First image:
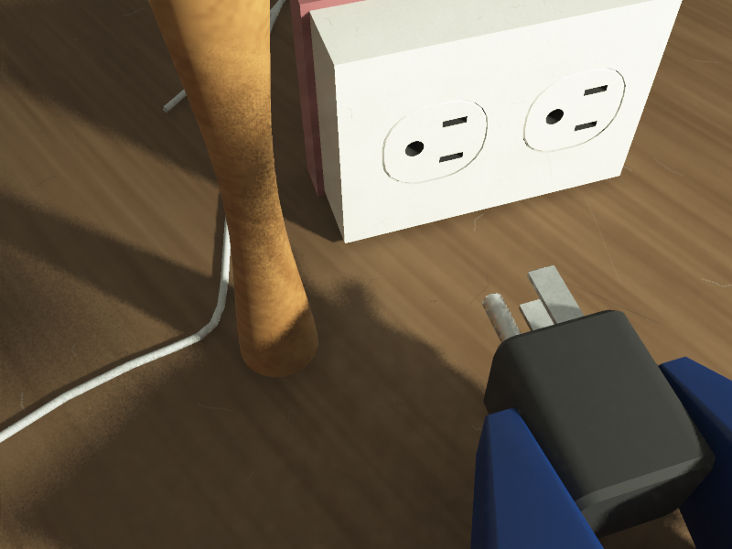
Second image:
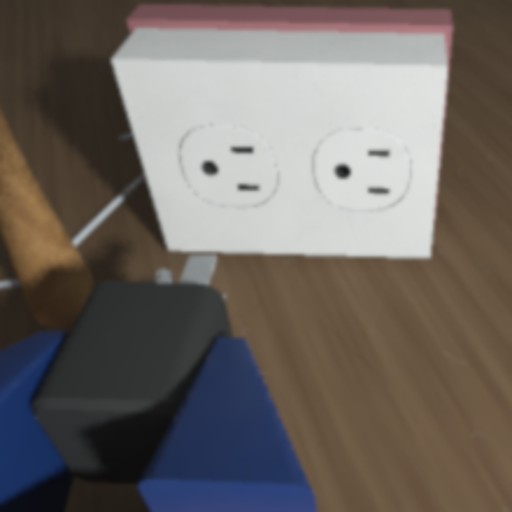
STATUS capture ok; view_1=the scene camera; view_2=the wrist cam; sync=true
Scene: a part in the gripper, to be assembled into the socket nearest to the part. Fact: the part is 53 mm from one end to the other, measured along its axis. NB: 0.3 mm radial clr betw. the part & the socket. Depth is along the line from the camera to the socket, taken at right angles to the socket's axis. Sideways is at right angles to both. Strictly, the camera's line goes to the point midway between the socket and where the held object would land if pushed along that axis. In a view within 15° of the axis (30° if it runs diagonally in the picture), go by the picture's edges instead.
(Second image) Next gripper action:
It's lined up and straight, so slide it straight in.
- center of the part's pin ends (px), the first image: [514, 291]
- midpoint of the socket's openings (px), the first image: [435, 144]
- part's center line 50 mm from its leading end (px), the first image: [623, 494]
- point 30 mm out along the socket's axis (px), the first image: [477, 223]
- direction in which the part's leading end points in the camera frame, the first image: [-0.30, -0.75, 0.59]
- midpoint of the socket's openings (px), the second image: [228, 168]
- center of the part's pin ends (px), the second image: [188, 275]
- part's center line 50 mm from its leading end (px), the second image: [128, 437]
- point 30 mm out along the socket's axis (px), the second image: [207, 225]
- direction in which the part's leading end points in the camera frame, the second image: [0.04, -0.74, 0.67]
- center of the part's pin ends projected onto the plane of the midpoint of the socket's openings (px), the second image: [229, 168]
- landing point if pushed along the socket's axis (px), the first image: [435, 144]
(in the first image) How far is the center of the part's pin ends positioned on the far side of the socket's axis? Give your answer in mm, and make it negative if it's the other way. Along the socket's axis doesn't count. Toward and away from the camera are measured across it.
0.0
